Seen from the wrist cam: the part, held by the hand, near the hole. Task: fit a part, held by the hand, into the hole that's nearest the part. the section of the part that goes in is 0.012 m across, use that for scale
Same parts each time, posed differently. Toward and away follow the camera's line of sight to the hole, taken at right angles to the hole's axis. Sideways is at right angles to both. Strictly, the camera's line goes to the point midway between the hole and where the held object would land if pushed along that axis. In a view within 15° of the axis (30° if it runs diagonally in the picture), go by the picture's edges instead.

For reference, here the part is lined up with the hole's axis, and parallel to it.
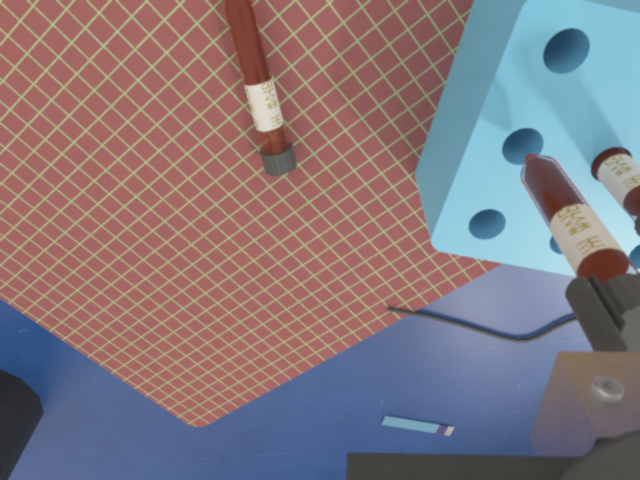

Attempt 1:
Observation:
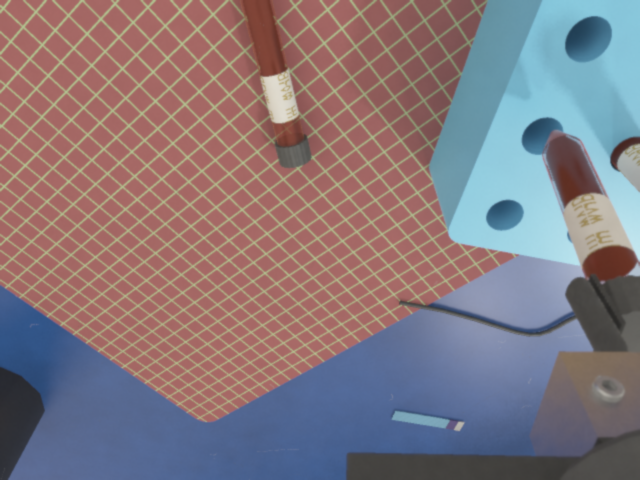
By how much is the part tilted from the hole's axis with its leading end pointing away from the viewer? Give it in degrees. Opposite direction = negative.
-2
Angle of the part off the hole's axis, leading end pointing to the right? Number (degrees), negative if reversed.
8
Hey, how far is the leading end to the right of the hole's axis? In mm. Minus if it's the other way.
3.5
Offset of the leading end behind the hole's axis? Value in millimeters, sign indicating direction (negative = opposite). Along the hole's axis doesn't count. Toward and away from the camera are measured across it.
-4.2

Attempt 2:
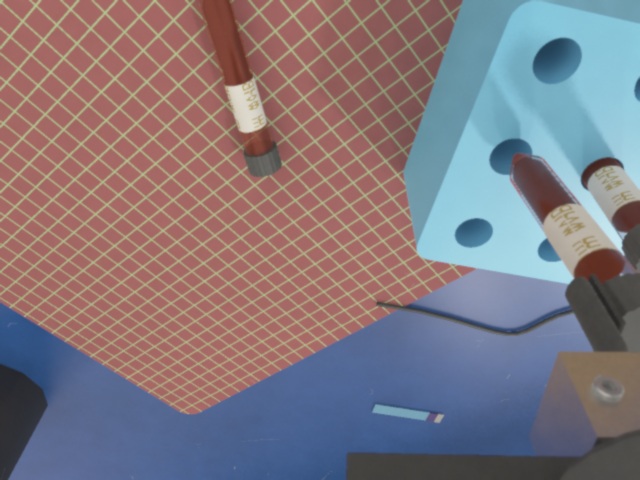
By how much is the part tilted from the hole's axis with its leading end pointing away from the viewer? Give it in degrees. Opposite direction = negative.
1
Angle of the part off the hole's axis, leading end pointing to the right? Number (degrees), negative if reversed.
-5
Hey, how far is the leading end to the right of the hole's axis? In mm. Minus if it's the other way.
1.8

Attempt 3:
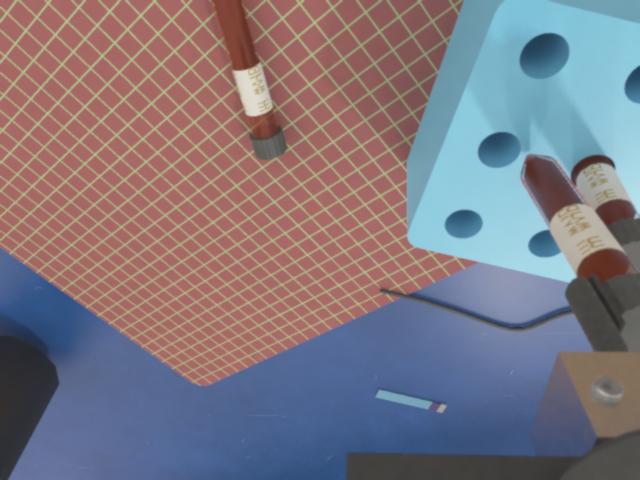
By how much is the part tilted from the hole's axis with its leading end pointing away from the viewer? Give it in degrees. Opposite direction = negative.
2
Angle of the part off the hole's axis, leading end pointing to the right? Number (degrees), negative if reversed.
-7
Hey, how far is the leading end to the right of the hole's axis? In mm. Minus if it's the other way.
8.4
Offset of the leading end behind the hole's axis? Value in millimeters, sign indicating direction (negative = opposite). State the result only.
5.0
